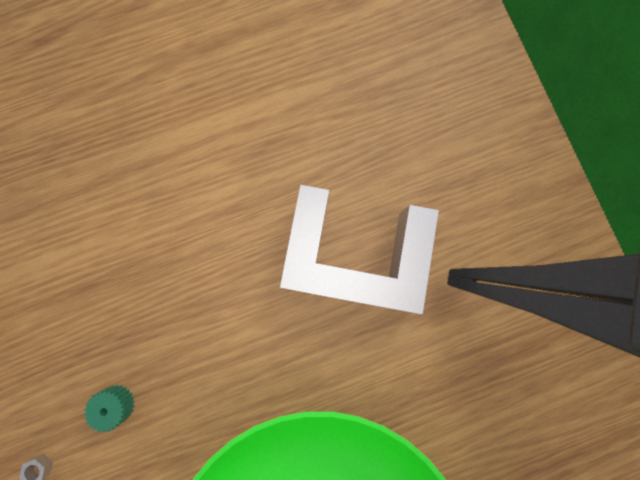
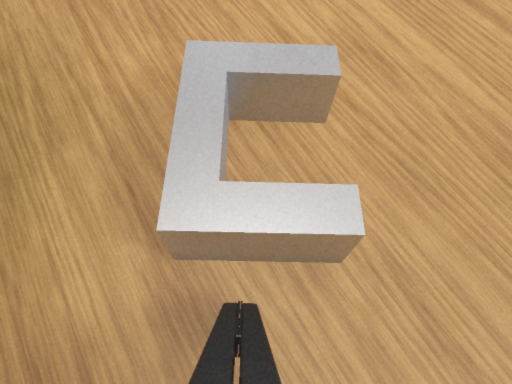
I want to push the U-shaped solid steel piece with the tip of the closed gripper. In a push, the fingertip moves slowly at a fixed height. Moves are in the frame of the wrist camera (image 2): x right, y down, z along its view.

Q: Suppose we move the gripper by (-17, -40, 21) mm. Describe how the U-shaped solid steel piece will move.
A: It slides, and turns clockwise by about 10° (seen from above).

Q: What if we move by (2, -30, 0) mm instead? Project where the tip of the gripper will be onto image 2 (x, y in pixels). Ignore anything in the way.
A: (244, 229)

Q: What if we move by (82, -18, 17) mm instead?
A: (437, 253)
